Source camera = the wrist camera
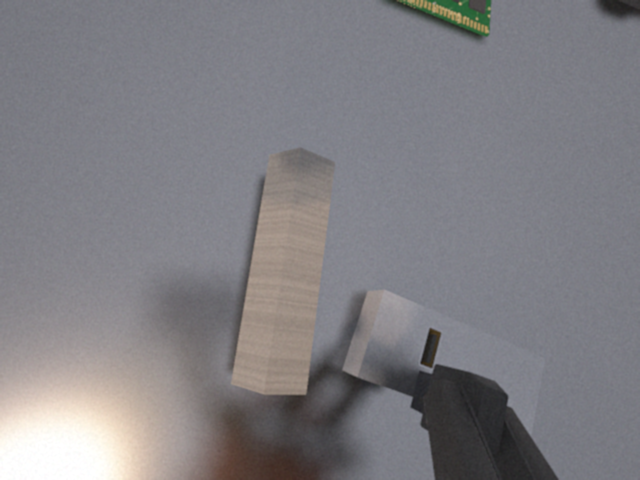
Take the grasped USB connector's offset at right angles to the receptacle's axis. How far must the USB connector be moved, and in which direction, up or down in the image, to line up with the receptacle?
13.9 mm up
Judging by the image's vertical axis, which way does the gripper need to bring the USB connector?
Up
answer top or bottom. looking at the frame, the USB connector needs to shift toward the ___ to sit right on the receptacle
top
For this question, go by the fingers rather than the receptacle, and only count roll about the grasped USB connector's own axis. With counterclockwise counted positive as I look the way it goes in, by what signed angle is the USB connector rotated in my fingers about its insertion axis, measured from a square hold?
3°
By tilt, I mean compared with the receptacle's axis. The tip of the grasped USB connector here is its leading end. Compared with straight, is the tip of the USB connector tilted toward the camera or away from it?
The tip is tilted 4° away from the camera.
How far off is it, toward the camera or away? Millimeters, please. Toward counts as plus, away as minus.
+1.1 mm
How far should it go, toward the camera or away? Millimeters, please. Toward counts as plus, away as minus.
-1.1 mm
